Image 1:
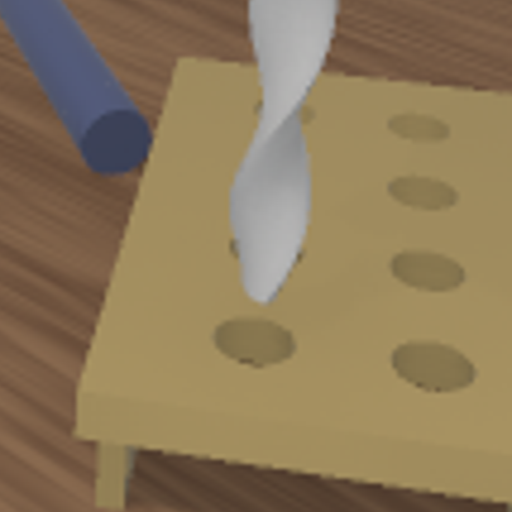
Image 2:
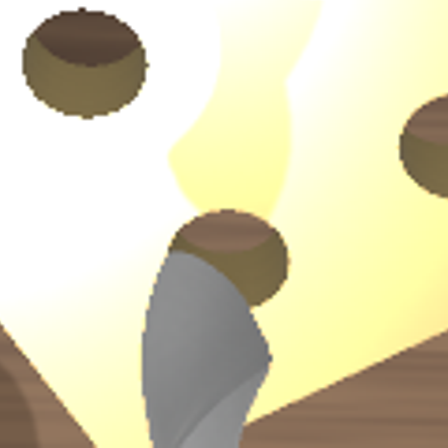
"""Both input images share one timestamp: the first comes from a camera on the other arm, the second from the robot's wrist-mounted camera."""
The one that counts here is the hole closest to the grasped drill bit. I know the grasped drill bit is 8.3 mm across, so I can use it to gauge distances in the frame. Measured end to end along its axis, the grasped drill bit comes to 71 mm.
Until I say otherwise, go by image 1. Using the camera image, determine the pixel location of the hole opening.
(254, 340)
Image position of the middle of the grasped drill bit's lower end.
(259, 283)
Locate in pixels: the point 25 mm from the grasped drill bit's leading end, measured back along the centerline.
(286, 57)
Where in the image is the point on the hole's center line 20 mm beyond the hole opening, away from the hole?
(274, 174)
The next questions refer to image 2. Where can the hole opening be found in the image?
(228, 261)
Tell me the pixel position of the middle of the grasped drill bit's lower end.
(208, 296)
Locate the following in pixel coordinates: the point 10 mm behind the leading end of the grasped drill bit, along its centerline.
(204, 407)
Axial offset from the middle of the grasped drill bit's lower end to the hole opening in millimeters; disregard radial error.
5.6 mm
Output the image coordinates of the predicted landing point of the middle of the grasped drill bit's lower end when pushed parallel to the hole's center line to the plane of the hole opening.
(207, 237)
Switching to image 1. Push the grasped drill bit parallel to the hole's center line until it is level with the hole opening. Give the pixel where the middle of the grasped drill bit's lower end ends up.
(254, 327)
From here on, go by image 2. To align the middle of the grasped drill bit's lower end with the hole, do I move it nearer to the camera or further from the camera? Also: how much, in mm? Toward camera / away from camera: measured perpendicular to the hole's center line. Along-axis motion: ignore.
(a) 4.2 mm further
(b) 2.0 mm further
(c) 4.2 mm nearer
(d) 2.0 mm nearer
b
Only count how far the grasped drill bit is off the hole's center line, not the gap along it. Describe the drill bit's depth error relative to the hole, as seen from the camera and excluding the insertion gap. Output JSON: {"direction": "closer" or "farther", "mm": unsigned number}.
{"direction": "closer", "mm": 2.0}
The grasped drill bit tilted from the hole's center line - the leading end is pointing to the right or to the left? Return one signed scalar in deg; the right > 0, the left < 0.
2
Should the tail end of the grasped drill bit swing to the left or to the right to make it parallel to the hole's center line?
right
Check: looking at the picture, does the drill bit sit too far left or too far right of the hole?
Too far left
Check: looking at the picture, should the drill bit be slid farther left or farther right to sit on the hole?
Farther right
